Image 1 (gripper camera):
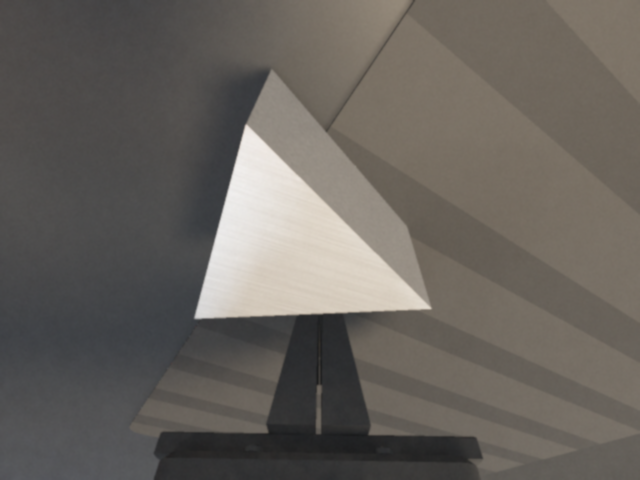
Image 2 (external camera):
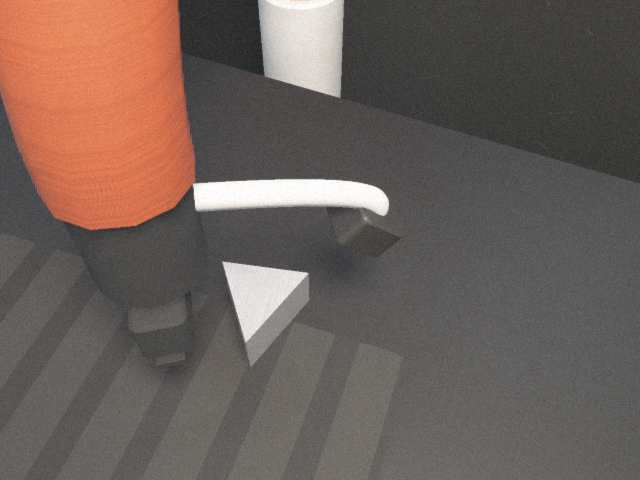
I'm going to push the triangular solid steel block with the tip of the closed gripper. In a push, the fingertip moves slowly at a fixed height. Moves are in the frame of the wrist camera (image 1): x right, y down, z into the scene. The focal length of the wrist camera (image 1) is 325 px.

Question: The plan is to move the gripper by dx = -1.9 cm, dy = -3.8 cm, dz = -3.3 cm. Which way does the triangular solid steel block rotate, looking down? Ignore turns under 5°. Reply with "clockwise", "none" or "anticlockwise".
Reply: clockwise

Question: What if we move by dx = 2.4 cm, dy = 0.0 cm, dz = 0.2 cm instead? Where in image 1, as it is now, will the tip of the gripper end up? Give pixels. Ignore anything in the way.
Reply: (380, 316)
